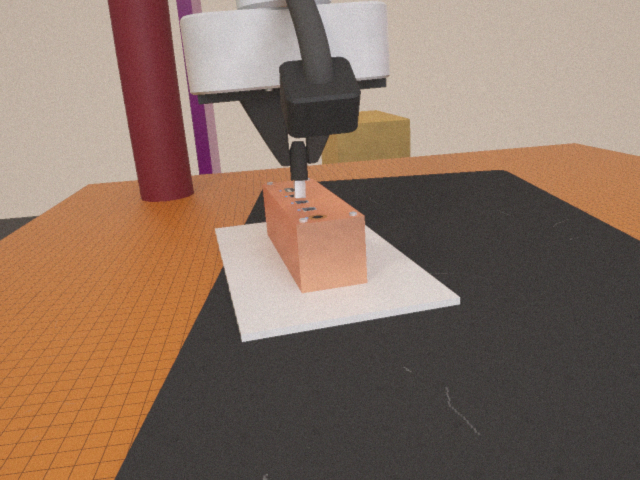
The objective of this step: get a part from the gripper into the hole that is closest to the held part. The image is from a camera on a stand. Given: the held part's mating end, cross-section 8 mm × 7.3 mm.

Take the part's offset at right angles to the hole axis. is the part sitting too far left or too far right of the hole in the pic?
too far left
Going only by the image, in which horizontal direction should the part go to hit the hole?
Rightward
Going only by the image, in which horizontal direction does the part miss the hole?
Leftward
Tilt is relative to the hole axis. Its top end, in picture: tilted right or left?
right
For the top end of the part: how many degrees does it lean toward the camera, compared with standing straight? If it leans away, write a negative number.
-10°
